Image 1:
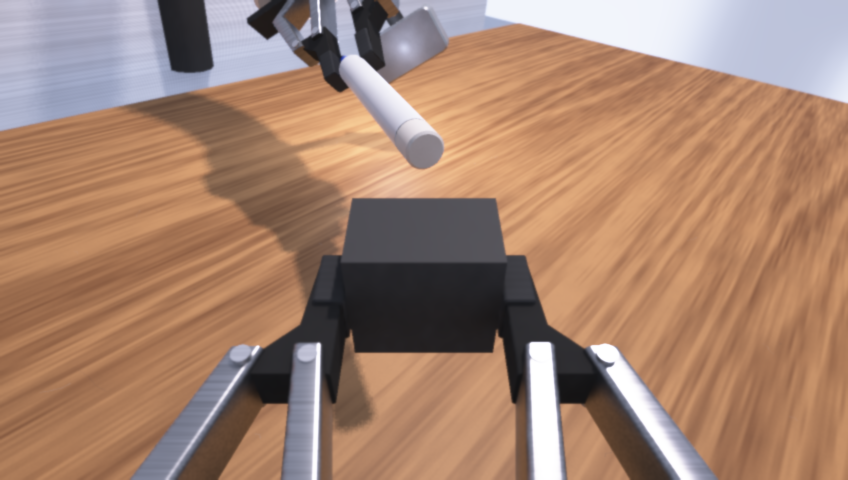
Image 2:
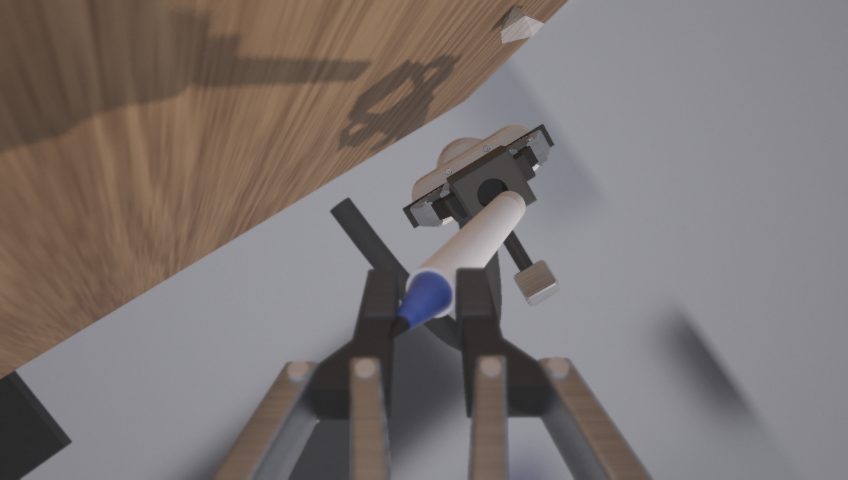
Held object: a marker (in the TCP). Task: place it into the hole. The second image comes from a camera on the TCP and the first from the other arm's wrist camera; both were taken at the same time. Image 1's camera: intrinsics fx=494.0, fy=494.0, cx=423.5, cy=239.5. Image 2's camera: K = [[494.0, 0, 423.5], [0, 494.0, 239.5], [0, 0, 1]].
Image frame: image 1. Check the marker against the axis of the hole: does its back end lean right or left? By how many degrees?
Left, 21°

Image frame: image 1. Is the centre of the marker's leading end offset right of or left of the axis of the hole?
Right

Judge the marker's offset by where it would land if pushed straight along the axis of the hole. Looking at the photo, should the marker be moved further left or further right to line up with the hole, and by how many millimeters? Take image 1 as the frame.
Further left, 1.6 mm

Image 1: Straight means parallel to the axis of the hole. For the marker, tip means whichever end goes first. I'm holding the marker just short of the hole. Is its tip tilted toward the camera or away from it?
Toward the camera.

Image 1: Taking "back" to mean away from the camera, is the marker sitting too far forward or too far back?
too far forward

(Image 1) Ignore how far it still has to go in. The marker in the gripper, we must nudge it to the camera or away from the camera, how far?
Away from the camera, 1.0 mm.
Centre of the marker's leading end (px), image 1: (425, 151)
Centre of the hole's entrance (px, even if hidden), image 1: (421, 238)
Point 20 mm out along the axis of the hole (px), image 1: (421, 199)
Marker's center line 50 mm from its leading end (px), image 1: (387, 107)
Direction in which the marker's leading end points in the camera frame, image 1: [0.35, 0.54, -0.77]
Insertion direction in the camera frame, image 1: [0.00, 0.67, -0.74]
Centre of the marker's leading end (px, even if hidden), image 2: (509, 206)
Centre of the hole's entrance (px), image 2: (492, 194)
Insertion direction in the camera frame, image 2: [0.00, -0.22, 0.98]
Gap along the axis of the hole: 48.7 mm
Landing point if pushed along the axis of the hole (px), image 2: (496, 194)
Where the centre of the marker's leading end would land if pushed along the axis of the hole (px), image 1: (426, 236)
